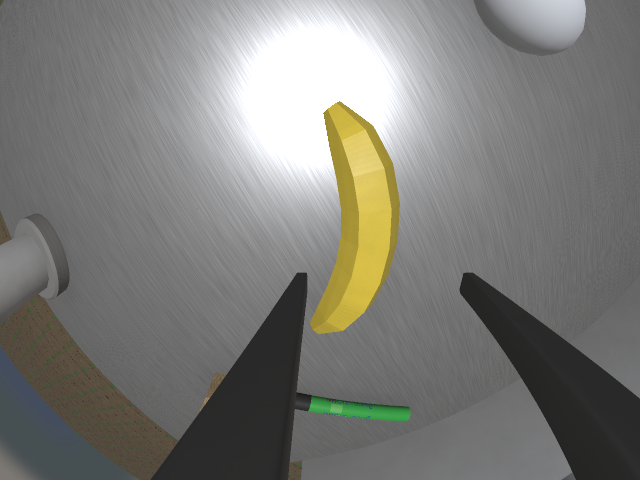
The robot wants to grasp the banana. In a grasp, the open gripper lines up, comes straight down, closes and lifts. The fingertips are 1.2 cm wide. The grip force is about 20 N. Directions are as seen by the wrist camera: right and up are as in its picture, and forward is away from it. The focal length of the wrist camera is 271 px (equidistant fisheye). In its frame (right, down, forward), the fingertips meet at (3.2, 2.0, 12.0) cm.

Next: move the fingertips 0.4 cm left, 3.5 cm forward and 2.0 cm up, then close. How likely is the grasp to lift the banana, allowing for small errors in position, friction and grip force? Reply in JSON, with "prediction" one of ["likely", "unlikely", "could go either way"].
{"prediction": "could go either way"}

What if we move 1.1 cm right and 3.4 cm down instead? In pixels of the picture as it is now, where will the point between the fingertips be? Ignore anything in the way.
(407, 350)

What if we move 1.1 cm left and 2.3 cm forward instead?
(359, 276)

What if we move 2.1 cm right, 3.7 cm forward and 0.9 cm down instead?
(407, 287)
